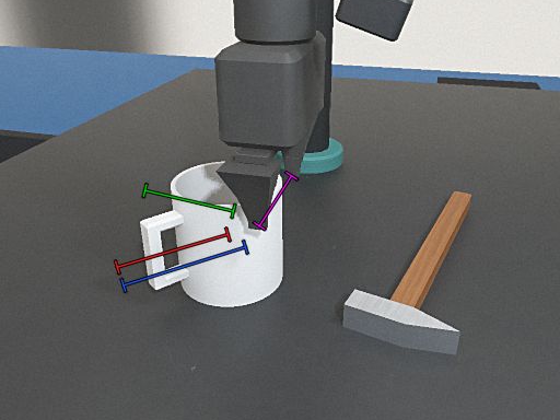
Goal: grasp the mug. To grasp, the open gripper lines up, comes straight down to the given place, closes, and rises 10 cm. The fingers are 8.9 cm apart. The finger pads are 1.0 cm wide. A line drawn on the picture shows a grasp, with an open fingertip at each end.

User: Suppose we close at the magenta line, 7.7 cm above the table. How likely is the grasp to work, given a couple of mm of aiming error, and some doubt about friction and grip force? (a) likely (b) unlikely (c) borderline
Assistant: b
